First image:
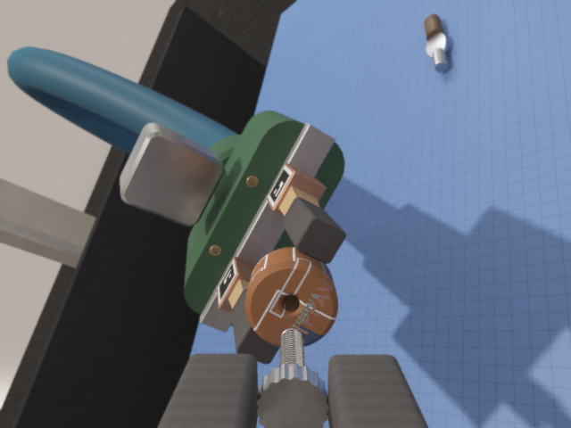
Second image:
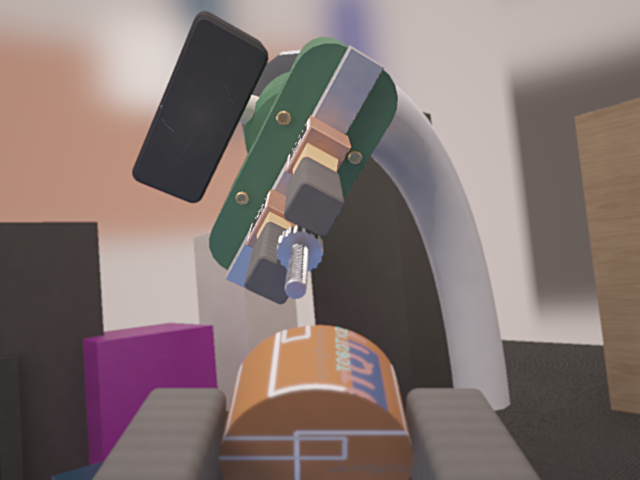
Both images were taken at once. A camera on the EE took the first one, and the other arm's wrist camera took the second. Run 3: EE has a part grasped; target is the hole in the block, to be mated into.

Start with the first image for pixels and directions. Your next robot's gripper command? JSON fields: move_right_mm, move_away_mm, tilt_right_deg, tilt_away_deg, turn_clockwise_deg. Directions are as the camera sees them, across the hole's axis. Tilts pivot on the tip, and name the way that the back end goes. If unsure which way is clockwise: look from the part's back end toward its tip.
{"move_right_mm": -0.3, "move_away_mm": 4.2, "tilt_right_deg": 0, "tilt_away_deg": -1, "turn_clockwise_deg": 0}
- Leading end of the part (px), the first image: (291, 338)
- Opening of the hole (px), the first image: (290, 304)
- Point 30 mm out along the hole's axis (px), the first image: (290, 359)
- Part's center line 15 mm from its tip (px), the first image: (292, 378)
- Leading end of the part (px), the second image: (295, 289)
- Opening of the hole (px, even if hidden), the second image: (311, 383)
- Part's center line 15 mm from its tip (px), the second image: (298, 260)
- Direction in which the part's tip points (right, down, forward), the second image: [-0.01, 0.39, -0.92]
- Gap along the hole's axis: 28 mm
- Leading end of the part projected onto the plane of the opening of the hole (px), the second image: (288, 374)
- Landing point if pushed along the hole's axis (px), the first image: (291, 290)
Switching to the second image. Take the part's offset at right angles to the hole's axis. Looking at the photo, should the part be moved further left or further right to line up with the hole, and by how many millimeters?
Further right, 4 mm
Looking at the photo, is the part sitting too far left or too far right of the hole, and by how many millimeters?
Too far left, 4 mm
